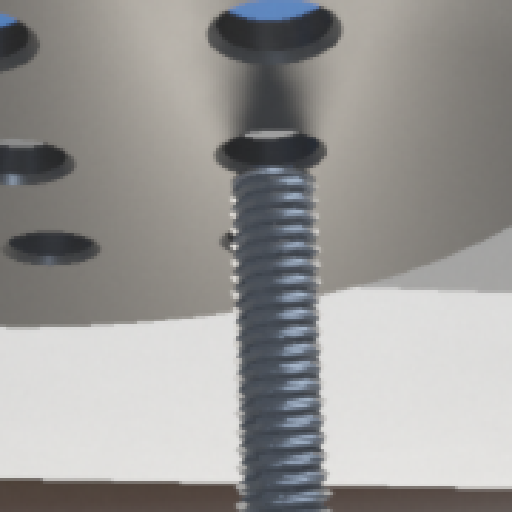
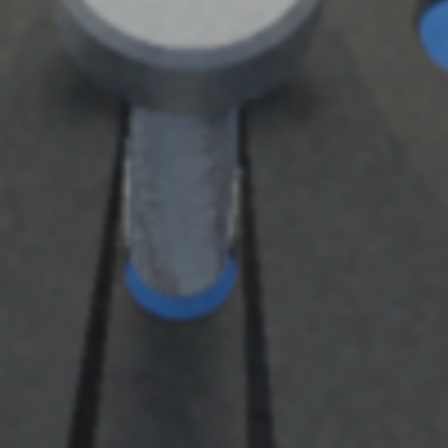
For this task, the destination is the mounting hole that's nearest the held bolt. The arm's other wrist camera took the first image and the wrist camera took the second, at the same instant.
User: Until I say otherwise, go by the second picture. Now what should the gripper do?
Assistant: It's lined up and straight, so slide it straight in.
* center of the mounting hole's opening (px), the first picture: (271, 154)
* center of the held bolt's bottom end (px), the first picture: (273, 179)
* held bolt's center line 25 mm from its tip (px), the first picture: (282, 454)
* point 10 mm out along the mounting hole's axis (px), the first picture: (275, 256)
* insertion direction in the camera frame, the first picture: [-0.06, -0.90, 0.43]
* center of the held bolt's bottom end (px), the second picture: (179, 252)
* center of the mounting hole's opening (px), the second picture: (180, 263)
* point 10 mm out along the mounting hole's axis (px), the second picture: (180, 222)
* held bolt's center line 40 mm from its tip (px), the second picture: (186, 37)
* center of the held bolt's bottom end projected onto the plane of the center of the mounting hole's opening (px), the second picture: (179, 262)
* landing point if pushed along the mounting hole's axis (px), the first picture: (272, 154)
